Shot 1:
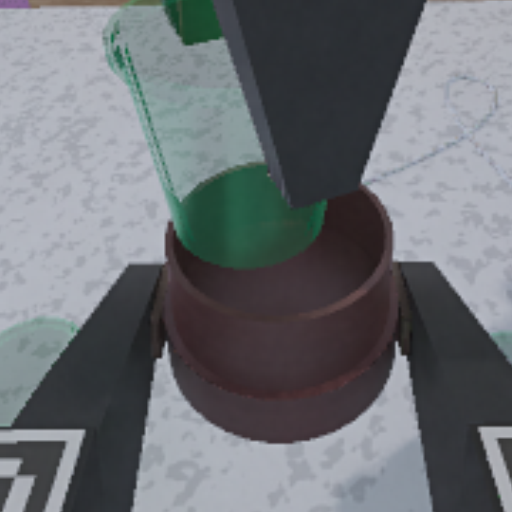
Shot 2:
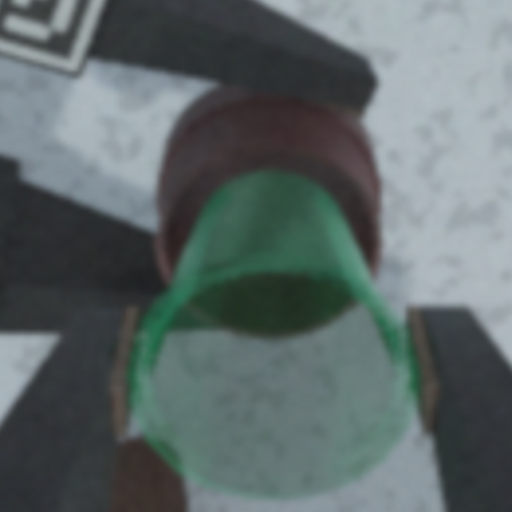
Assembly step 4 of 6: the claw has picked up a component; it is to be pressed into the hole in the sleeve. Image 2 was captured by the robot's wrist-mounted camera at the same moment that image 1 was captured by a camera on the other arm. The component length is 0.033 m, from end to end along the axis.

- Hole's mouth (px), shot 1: (279, 229)
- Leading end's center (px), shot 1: (249, 212)
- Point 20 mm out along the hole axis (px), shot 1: (276, 124)
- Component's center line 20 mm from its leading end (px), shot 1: (243, 103)
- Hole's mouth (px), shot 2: (269, 246)
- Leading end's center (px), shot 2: (271, 237)
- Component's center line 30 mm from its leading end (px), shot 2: (273, 372)
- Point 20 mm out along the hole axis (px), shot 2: (270, 326)
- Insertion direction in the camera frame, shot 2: [0.02, -0.33, 0.94]
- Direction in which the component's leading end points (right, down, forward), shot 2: [0.03, -0.33, 0.94]
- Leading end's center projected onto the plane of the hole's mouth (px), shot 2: (270, 219)
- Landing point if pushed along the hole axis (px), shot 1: (250, 237)
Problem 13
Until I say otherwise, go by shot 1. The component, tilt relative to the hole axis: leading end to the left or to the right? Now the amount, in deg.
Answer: 0.0°
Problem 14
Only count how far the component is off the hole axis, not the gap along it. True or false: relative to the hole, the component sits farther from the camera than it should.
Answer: False
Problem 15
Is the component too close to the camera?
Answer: Yes.
